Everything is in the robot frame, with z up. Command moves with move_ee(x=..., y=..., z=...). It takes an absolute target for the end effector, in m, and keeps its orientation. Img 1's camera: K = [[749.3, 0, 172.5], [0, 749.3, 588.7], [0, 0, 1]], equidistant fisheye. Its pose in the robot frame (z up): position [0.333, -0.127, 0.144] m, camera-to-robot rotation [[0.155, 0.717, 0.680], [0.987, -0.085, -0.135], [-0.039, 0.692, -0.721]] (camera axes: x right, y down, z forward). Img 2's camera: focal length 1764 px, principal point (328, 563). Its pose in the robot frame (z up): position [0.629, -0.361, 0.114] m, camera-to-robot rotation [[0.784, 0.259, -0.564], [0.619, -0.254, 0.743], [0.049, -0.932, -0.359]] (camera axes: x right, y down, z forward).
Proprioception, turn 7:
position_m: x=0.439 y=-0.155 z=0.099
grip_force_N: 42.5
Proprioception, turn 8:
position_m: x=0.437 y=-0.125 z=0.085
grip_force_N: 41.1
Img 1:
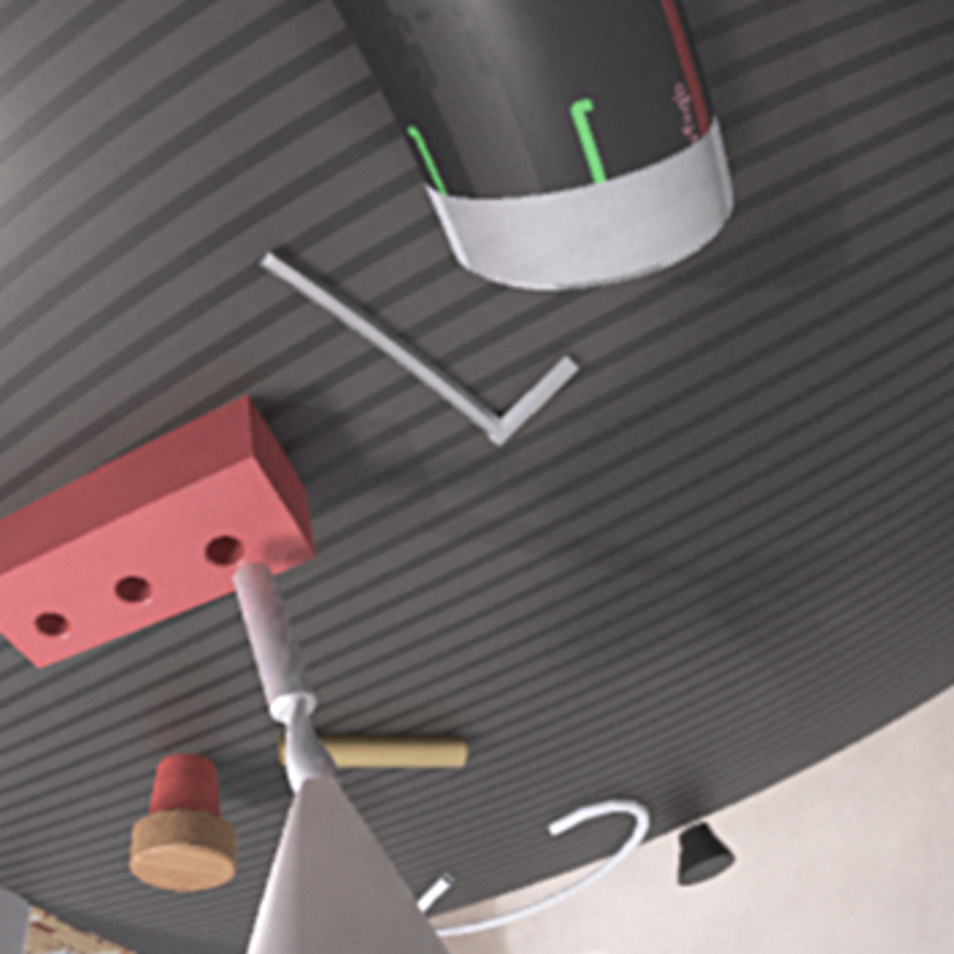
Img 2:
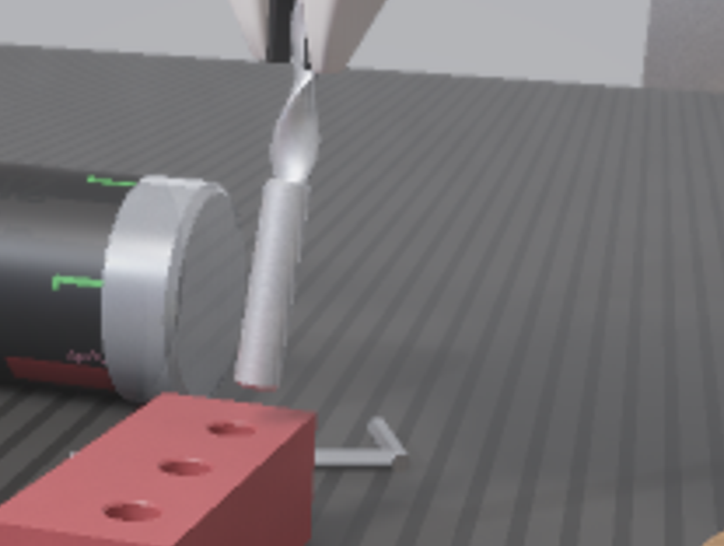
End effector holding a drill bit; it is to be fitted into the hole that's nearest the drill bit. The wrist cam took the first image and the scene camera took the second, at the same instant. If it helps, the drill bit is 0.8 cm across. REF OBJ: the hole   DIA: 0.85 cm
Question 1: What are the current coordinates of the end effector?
x=0.437 y=-0.125 z=0.085

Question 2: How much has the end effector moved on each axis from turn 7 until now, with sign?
x=-0.002 y=0.030 z=-0.014

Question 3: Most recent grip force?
41.1 N

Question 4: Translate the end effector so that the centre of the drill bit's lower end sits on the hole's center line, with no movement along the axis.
move_ee(x=0.436, y=-0.130, z=0.085)
